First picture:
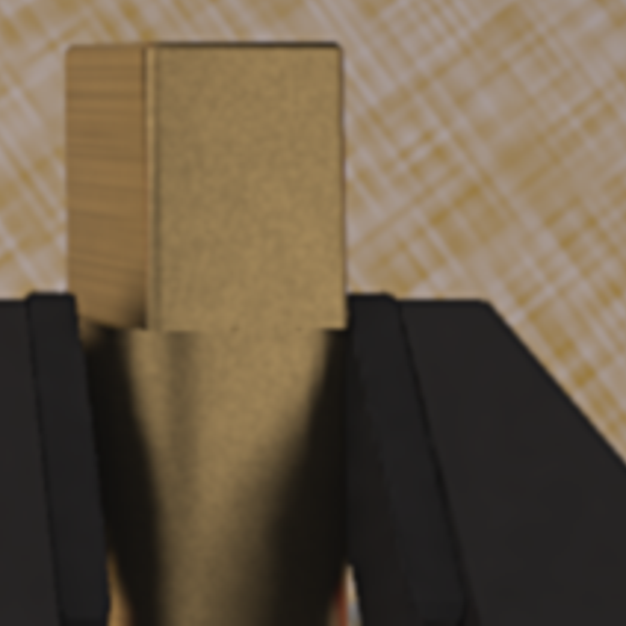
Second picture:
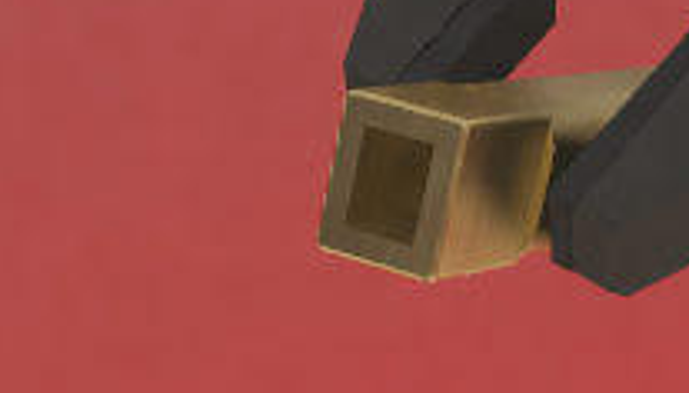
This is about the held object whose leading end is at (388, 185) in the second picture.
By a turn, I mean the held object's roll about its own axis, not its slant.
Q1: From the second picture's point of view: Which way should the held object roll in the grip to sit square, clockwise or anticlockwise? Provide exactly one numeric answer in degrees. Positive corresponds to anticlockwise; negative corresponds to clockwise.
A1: -13.4
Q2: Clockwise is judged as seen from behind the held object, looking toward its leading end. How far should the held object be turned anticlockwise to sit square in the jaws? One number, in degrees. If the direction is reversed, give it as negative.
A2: 13.4
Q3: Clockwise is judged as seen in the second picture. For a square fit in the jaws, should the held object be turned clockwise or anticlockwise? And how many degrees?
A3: 13.4° clockwise
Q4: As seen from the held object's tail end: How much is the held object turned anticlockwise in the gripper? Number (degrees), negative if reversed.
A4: -13.4
